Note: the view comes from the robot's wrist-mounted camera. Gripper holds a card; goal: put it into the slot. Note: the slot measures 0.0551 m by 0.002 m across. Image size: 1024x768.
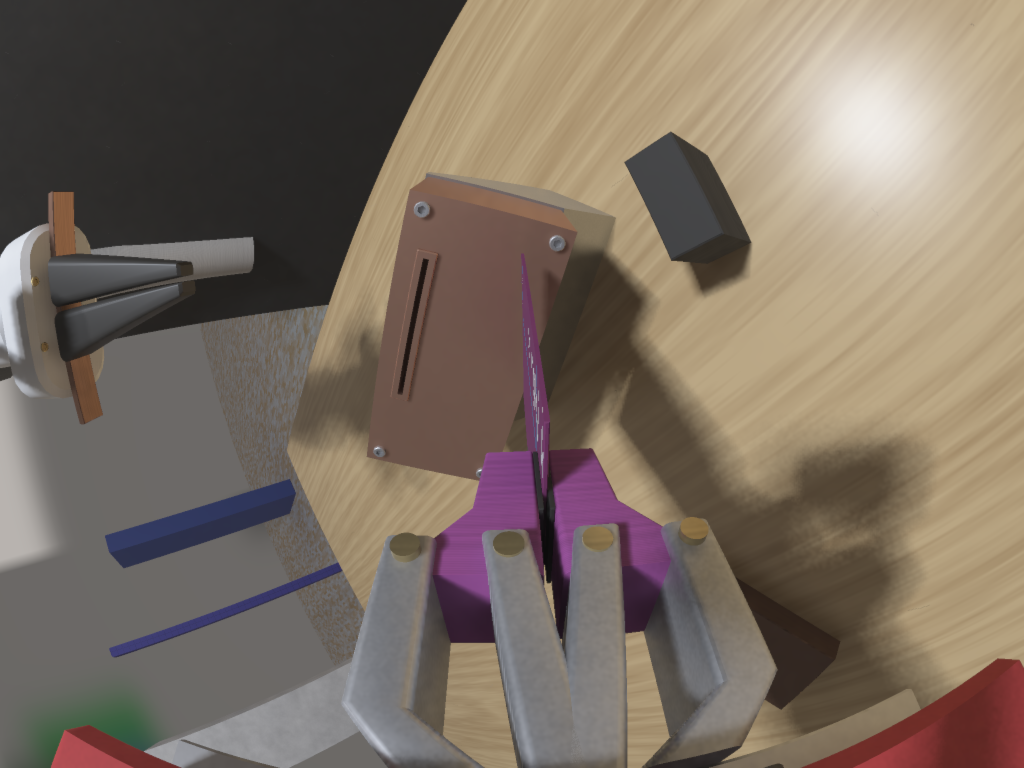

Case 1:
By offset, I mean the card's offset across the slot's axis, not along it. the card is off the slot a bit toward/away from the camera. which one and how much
toward, 10 mm
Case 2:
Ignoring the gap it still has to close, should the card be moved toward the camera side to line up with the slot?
No
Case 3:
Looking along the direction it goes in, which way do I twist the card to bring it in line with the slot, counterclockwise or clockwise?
Twist it 17° clockwise.
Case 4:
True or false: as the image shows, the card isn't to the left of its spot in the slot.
True
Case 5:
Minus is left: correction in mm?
-39 mm
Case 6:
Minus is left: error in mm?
39 mm
